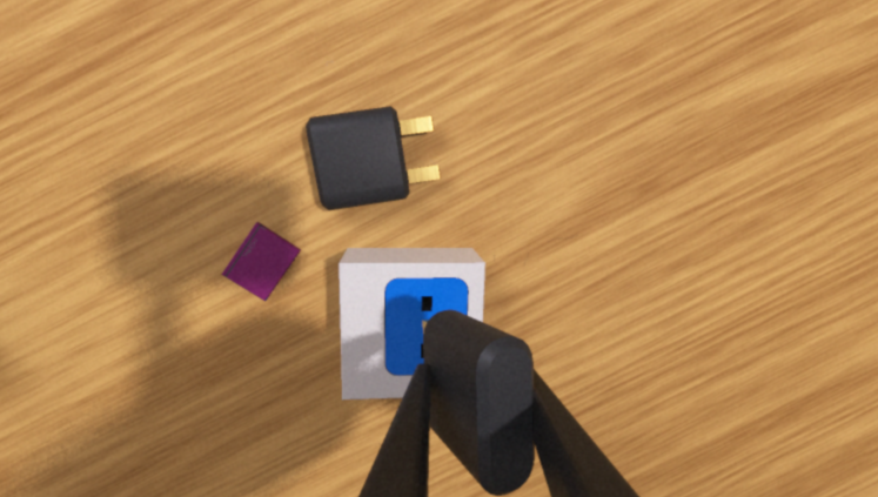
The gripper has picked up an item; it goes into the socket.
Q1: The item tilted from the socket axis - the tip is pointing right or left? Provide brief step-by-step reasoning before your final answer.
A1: Tip at (428, 356)
50 mm back along its center line: (499, 411)
If it were straight, that would be at (442, 441)
The difference has a component of 62.5 px right
At about 3.77 px/mm, that's 62.5 / 3.77 = 16.6 mm
Its rear end leans asin(16.6 / 50) = 19° that way, so its tip points left
Final answer: Left

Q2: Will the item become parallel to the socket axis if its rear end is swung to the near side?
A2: No

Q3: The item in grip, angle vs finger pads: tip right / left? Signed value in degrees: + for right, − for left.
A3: -24

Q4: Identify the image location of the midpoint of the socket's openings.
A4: (426, 327)

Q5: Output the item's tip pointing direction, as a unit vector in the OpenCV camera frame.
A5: [-0.40, -0.05, 0.91]

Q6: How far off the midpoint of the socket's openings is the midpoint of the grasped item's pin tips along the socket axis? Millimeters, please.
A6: 28.3 mm

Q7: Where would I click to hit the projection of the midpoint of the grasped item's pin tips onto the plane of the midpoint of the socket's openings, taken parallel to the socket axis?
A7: (423, 327)

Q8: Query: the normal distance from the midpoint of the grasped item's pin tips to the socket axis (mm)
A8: 1.2 mm
